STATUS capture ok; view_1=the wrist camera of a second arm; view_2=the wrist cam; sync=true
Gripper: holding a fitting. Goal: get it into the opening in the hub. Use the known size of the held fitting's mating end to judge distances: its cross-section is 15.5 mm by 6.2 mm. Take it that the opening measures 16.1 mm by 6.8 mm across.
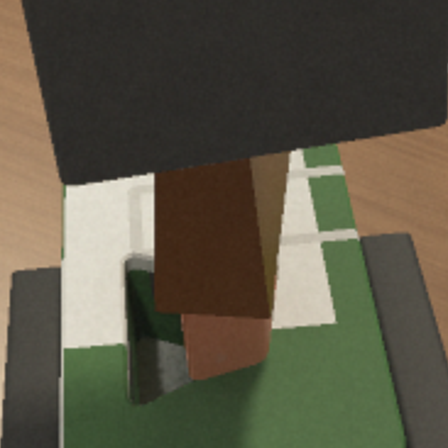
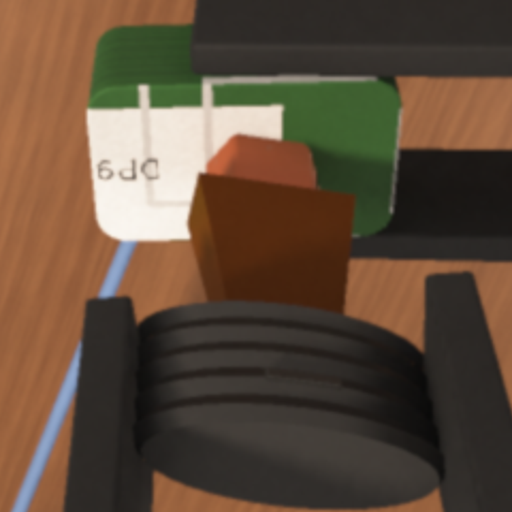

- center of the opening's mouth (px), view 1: (165, 322)
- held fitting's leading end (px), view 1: (237, 311)
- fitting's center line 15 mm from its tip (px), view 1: (225, 184)
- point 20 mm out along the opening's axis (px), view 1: (139, 149)
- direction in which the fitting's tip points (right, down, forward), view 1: [0.12, 0.77, 0.62]
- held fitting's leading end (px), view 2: (265, 155)
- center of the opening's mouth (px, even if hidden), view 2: (267, 190)
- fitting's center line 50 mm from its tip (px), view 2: (290, 453)
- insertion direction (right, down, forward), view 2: [0.01, -0.58, 0.81]
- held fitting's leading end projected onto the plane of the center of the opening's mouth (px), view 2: (265, 155)
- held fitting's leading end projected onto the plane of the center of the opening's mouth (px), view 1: (237, 312)
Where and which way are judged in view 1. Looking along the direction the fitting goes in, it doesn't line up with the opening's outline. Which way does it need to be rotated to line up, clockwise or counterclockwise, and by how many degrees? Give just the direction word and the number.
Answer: counterclockwise 12
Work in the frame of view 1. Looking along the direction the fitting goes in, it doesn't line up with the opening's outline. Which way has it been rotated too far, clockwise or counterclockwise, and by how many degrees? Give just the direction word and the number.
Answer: clockwise 12
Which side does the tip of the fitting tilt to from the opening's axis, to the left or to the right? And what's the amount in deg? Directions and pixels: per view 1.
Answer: 0°
